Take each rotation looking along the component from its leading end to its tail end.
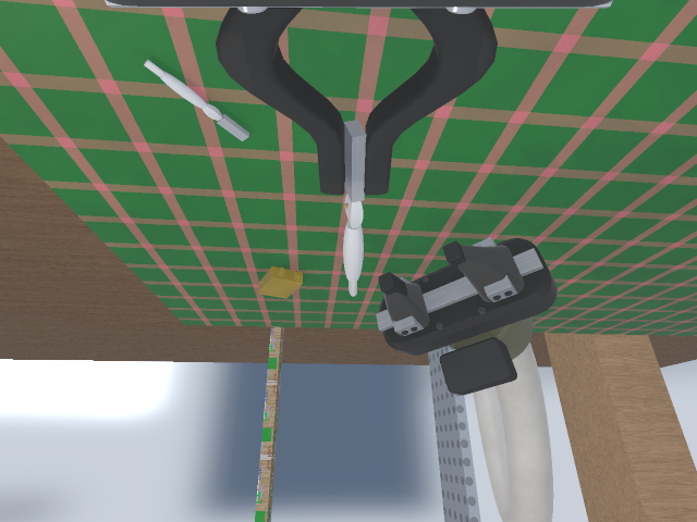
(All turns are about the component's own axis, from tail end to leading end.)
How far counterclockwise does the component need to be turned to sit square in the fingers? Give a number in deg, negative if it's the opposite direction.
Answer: 17
